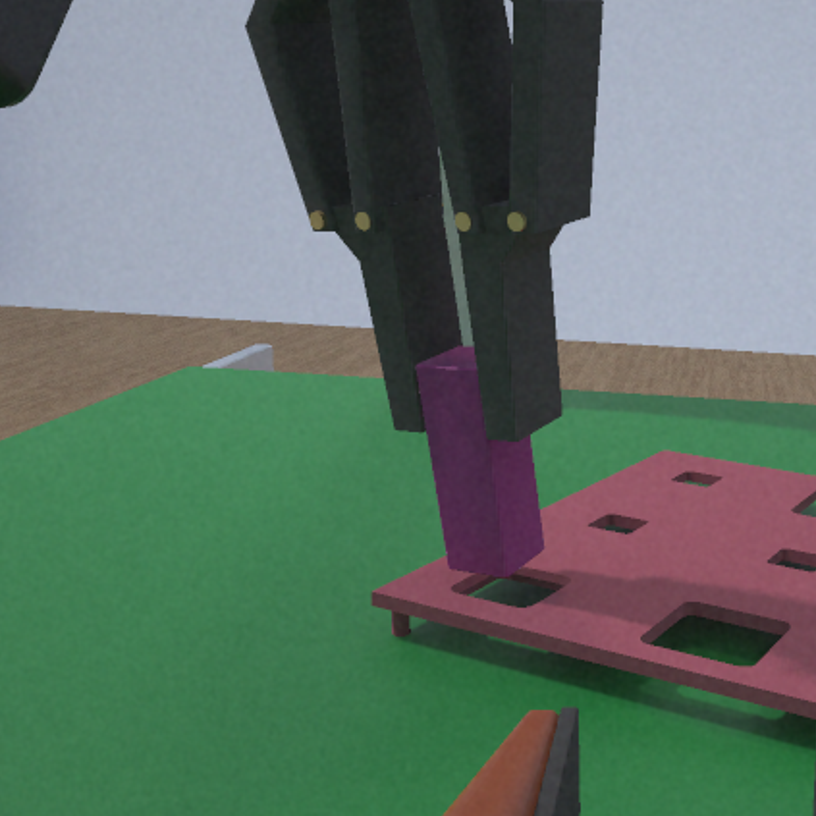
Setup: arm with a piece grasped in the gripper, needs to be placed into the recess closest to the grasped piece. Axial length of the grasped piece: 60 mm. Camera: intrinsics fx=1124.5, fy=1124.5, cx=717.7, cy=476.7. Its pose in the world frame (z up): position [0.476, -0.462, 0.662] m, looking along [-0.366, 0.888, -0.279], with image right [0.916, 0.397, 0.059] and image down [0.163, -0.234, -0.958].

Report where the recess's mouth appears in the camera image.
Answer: (512, 584)

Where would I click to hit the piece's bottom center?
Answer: (497, 559)

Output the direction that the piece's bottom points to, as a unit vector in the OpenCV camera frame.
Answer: [0.06, 0.93, 0.36]

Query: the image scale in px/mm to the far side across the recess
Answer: 1.3

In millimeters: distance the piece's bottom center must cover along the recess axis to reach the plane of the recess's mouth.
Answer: 6.2 mm

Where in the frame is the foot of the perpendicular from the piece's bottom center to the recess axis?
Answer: (512, 563)

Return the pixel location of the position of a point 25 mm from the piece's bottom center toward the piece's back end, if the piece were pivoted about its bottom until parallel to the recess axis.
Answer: (497, 475)

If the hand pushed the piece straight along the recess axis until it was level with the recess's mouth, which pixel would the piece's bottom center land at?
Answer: (497, 579)

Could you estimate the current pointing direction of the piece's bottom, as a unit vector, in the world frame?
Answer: [0.07, 0.13, -0.99]

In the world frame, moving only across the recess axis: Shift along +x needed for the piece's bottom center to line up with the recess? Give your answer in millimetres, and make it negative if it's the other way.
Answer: 5.5

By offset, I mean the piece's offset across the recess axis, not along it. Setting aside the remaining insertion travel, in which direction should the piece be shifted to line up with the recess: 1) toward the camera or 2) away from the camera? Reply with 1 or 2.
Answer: 1

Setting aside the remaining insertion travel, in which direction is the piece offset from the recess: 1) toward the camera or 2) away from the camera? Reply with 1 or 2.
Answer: 2

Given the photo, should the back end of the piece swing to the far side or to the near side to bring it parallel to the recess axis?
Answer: far side

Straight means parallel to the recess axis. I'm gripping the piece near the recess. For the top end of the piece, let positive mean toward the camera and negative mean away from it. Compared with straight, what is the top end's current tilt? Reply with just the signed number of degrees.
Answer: 4

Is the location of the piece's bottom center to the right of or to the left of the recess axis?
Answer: left

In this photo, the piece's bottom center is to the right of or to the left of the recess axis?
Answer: left

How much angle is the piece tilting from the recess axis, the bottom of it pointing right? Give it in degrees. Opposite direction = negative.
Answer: 8

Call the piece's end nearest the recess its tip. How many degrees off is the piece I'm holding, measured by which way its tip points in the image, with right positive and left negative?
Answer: 8°

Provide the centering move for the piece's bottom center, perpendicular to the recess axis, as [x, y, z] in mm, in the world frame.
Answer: [5.5, -0.9, 0.0]
